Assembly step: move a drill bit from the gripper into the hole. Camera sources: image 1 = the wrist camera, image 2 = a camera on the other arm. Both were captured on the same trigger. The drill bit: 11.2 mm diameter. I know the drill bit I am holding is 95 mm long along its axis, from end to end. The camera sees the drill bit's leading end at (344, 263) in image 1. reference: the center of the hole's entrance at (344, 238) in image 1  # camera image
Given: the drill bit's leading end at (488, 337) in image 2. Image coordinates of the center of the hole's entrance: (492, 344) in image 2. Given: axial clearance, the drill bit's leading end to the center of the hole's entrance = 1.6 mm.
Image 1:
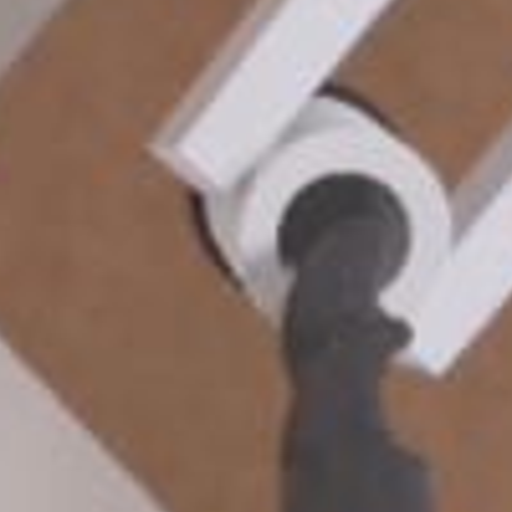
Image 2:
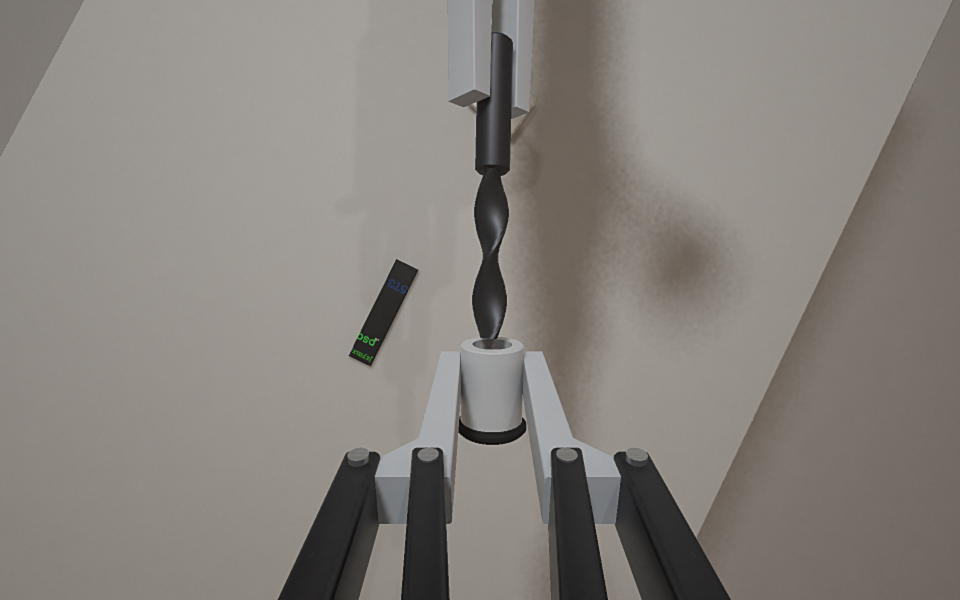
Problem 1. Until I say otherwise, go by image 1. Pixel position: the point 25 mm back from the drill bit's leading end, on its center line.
(348, 363)
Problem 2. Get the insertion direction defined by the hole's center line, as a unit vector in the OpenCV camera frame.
[-0.13, -0.24, 0.96]
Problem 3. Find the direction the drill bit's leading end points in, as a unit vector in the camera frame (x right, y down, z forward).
[0.02, -0.38, 0.93]
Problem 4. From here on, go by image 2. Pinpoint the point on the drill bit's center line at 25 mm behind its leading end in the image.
(490, 259)
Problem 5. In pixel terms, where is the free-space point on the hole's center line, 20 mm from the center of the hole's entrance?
(493, 281)
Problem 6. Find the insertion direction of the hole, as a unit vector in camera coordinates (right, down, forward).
[-0.01, 0.98, 0.18]
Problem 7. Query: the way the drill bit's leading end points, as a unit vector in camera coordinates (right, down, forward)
[-0.02, 1.00, -0.02]
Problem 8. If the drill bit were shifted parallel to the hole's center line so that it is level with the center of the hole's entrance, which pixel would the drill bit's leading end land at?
(488, 342)
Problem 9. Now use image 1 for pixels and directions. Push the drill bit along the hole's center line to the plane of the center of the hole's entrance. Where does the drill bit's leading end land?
(341, 260)
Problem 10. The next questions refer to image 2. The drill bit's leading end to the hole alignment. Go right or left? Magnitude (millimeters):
1.2 mm right
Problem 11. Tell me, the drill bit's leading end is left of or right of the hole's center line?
left
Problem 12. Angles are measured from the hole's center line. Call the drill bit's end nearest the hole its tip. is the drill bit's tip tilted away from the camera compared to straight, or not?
no
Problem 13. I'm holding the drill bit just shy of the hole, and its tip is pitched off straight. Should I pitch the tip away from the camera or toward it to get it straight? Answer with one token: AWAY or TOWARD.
AWAY
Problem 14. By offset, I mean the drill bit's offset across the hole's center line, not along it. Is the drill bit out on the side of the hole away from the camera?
Yes
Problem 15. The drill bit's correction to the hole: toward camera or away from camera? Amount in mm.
Toward camera, 1.6 mm.
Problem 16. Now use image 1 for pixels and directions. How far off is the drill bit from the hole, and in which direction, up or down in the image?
2.0 mm down
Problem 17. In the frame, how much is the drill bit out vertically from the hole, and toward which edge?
2.0 mm, toward the bottom edge
